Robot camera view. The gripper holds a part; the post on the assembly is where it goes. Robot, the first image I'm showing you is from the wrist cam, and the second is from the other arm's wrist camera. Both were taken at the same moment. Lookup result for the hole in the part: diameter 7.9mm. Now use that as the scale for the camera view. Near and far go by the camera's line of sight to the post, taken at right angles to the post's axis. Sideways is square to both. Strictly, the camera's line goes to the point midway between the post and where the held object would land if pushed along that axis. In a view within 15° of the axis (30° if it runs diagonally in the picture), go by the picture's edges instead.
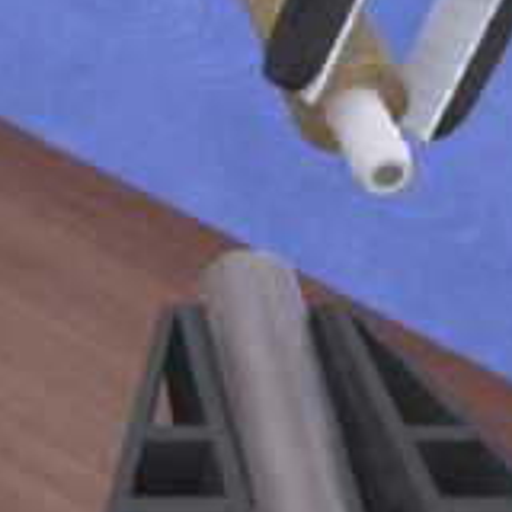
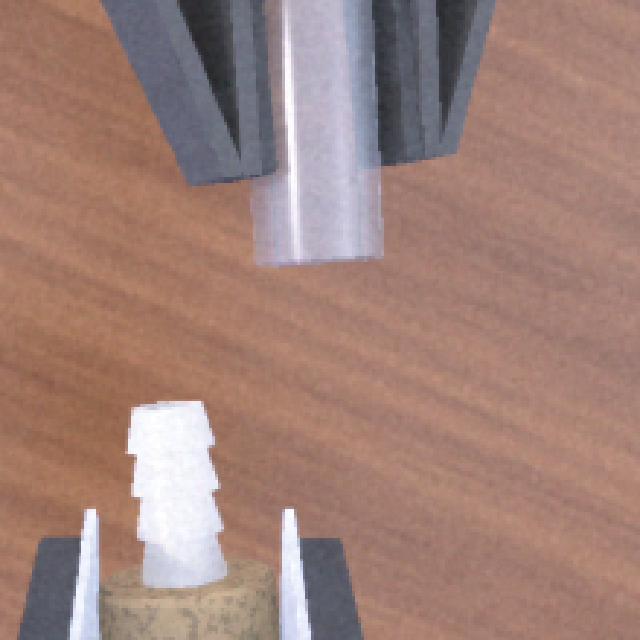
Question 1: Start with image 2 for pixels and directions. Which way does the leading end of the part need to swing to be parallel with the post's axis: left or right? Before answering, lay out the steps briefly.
Leading end at (319, 262)
20 mm back along its center line: (308, 40)
If it were straight, that would be at (300, 40)
The difference has a component of 8.4 px right
At about 11.14 px/mm, that's 8.4 / 11.14 = 0.8 mm
Its tail end leans asin(0.8 / 20) = 2° that way, so its leading end points left
Answer: right
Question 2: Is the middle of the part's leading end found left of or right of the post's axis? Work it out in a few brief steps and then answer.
Leading end at (319, 262), post at (166, 406)
Gap along the axis ≈ 10.3 mm
Pushed straight on, it lands at (328, 373)
Its miss has a component of 163.6 px right
Scale that way ≈ 11.33 px/mm
Offset = 163.6 / 11.33 = 14.4 mm
Answer: right
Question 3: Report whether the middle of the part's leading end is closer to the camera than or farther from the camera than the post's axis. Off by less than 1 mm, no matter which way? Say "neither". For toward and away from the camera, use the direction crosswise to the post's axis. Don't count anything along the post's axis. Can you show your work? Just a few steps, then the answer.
Image 2: leading end at (319, 262), post at (166, 406)
Image 1: leading end at (244, 282), post at (387, 175)
Let g be the gap along the axis, d the offset away from image 2's camera, and s the offset to the right in image 2
s ≈ 14.4 mm
In image 2 it looks 11.7 mm out along the axis: 0.99 g + 0.11 d - 0.01 s = 11.7
In image 1 it looks -20.2 mm across the axis (right is positive): -0.81 d - 0.59 s = -20.2
Solving: g = 10.4 mm, d = 14.4 mm
Answer: farther
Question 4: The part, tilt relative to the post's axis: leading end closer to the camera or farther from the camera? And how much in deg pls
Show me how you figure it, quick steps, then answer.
Leading end at (319, 262)
20 mm back along its center line: (308, 40)
If it were straight, that would be at (300, 40)
The difference has a component of 0.7 px farther from the camera
At about 1.7 px/mm, that's 0.7 / 1.7 = 0.4 mm
Its tail end leans asin(0.4 / 20) = 1° that way, so its leading end points closer to the camera
Answer: closer, 1°
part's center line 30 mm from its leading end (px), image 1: (294, 495)
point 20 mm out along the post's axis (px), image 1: (446, 288)
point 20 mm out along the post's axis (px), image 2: (142, 164)
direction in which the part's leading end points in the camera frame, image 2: [0.06, 0.99, 0.12]
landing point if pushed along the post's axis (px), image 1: (228, 227)
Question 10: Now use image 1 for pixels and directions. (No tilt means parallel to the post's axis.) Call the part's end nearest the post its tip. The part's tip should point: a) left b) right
a
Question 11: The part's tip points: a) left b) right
b
